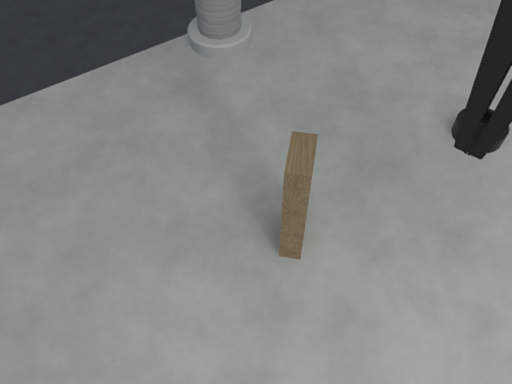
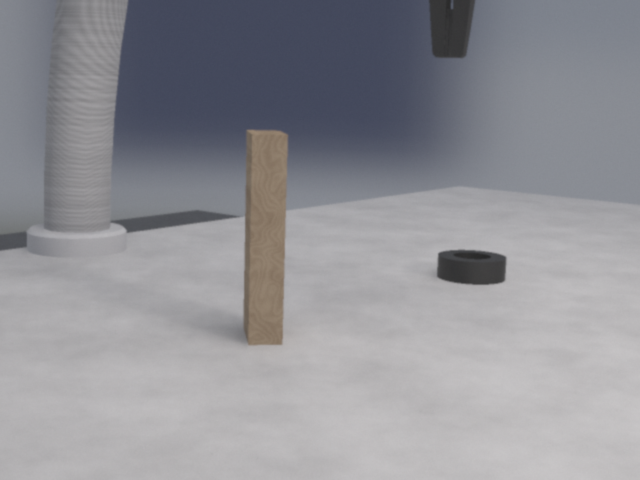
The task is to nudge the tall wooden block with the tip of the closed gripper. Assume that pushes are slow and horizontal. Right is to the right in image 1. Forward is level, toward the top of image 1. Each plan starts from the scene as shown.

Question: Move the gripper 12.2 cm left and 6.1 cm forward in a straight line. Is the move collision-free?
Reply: Yes

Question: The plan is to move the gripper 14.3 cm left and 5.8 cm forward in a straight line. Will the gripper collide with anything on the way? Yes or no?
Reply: No

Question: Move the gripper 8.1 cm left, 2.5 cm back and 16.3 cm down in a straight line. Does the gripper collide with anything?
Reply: No.
